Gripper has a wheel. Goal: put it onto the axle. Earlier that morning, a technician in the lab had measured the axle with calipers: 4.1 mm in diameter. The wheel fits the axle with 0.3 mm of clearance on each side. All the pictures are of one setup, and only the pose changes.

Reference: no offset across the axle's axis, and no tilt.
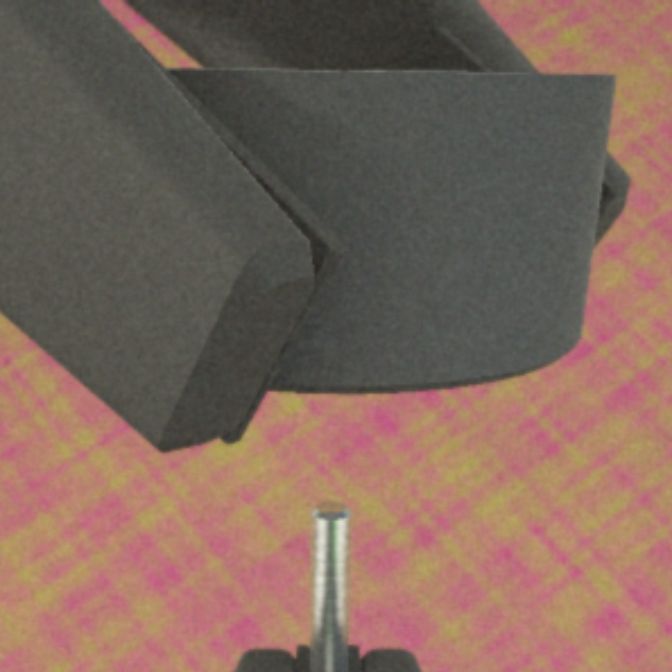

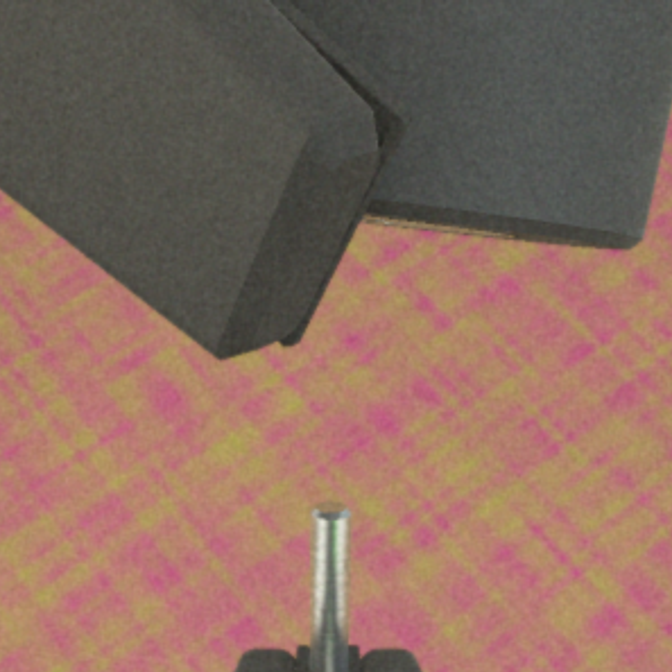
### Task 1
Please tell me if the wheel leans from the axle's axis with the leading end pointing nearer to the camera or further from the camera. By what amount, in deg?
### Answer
nearer, 7.7°

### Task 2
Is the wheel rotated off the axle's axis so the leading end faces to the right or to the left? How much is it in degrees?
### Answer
left, 5.5°

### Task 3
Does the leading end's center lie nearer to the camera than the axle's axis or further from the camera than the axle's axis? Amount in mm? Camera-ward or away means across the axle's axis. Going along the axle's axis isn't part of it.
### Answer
nearer, 3.0 mm

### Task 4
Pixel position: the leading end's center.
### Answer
[371, 220]

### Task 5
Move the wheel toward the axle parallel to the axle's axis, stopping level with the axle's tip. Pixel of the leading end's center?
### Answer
[362, 519]

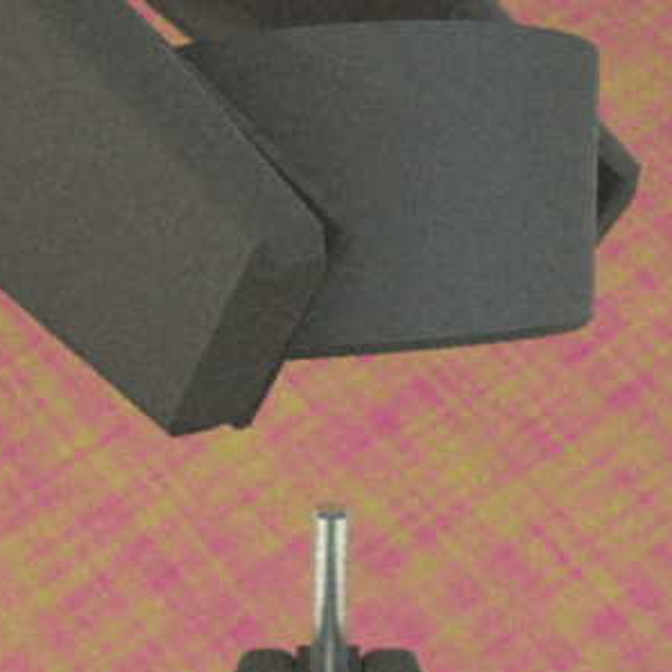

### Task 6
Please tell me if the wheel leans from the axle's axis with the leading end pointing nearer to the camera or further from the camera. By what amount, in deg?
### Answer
nearer, 10.0°

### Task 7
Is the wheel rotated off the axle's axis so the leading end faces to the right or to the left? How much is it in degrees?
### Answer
right, 4.8°

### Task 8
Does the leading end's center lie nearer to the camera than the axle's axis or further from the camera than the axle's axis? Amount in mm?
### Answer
nearer, 0.6 mm

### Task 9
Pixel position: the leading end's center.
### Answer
[343, 342]

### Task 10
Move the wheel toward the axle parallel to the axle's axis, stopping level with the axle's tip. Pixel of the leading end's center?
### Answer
[340, 509]

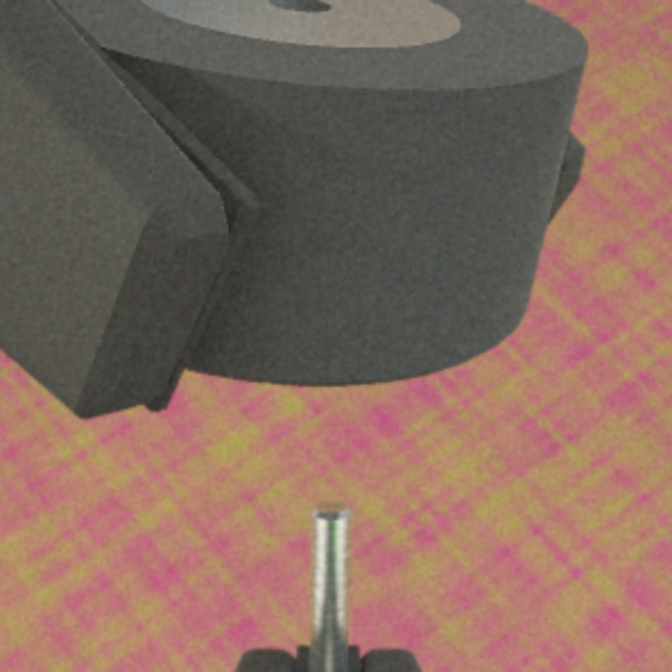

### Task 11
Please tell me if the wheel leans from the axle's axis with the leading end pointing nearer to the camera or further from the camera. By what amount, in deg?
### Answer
further, 13.0°

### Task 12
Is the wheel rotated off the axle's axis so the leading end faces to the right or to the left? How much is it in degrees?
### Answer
left, 4.6°

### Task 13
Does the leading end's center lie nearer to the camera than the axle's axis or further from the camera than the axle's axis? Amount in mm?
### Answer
further, 1.4 mm

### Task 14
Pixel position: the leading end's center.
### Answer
[283, 270]

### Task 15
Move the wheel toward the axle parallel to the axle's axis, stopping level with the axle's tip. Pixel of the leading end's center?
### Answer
[285, 501]

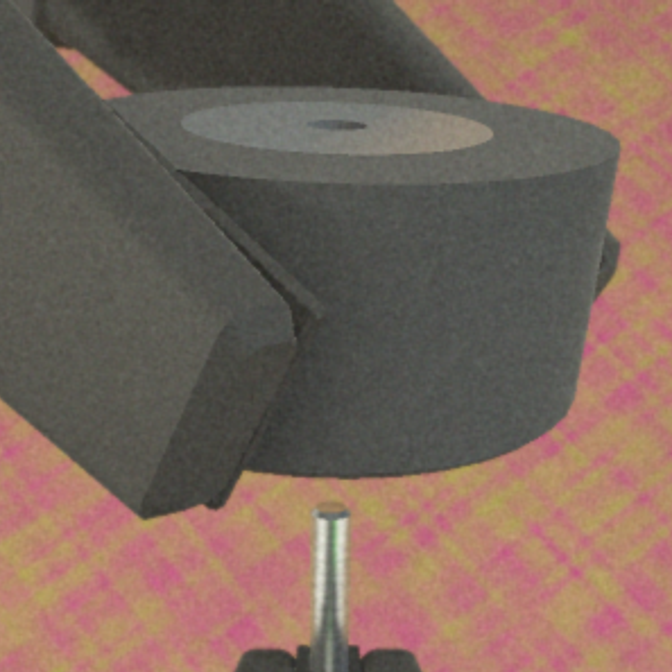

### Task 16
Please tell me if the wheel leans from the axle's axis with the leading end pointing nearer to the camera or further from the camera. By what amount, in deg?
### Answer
further, 5.8°

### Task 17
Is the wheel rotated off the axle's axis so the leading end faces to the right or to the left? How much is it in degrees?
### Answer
left, 1.2°

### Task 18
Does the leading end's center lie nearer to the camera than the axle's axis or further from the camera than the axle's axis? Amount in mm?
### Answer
nearer, 2.1 mm

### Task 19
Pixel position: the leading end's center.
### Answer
[328, 376]

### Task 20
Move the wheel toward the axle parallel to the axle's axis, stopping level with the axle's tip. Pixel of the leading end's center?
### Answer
[327, 515]

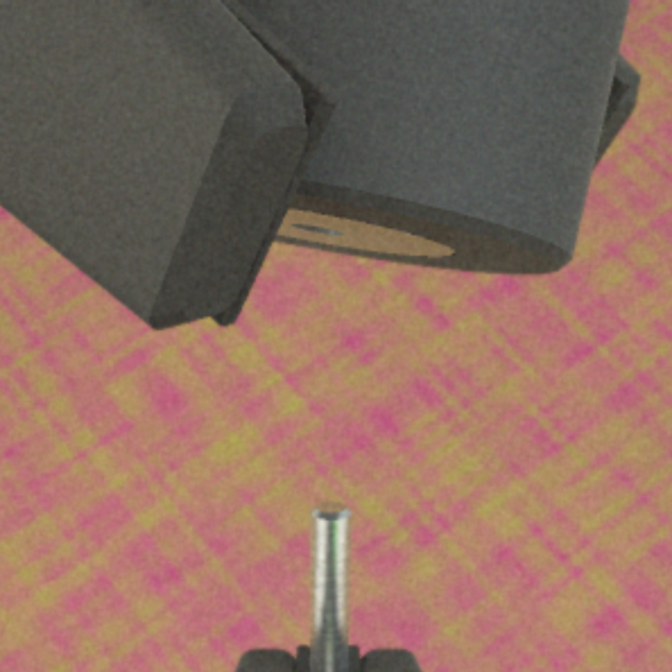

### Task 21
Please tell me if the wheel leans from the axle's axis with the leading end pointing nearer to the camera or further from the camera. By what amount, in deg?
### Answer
nearer, 12.6°

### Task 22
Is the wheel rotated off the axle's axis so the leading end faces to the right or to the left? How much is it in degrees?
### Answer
left, 8.8°

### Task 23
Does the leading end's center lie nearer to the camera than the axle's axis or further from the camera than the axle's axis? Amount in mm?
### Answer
further, 0.5 mm

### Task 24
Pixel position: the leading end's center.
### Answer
[317, 229]

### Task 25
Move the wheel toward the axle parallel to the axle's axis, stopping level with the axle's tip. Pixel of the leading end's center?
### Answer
[316, 505]

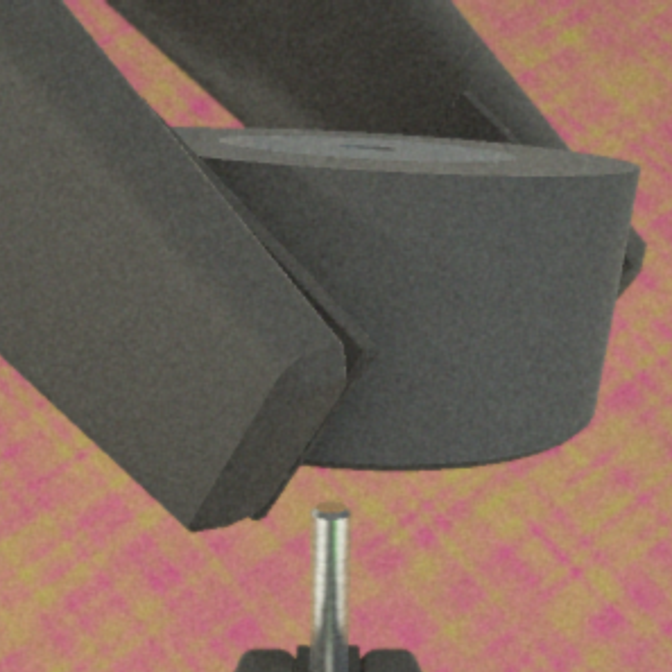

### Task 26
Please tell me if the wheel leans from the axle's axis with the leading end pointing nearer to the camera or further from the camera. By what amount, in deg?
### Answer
0.0°

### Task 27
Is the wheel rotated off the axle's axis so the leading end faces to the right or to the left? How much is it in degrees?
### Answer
left, 2.2°

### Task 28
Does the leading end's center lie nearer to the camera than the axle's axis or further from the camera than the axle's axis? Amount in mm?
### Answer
nearer, 0.9 mm

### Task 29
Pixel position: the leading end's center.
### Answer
[352, 392]

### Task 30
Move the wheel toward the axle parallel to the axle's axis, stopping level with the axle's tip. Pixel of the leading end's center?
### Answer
[349, 511]

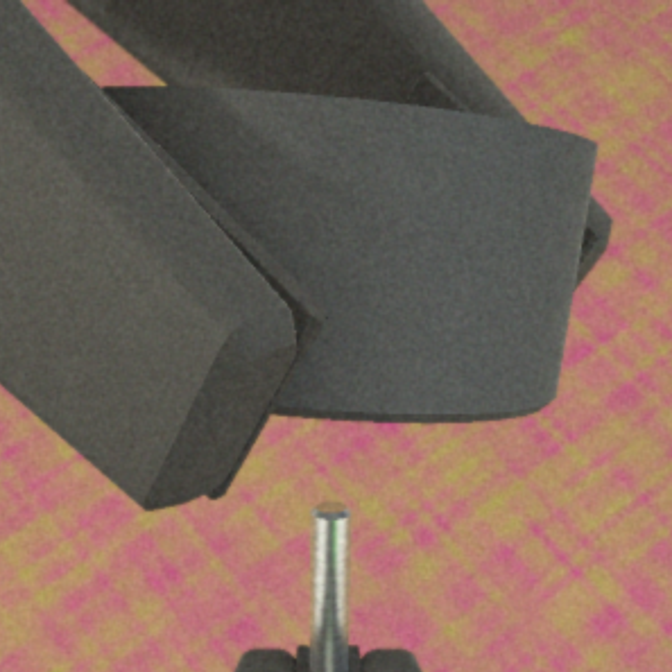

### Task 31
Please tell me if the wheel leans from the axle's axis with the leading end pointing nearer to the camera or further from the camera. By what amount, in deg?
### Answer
nearer, 7.1°

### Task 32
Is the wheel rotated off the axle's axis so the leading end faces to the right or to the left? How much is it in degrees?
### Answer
left, 4.0°

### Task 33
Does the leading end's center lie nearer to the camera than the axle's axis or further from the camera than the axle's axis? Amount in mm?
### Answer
nearer, 1.9 mm

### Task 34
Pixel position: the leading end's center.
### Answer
[311, 378]

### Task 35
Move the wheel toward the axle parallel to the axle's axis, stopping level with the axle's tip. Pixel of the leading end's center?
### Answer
[310, 514]
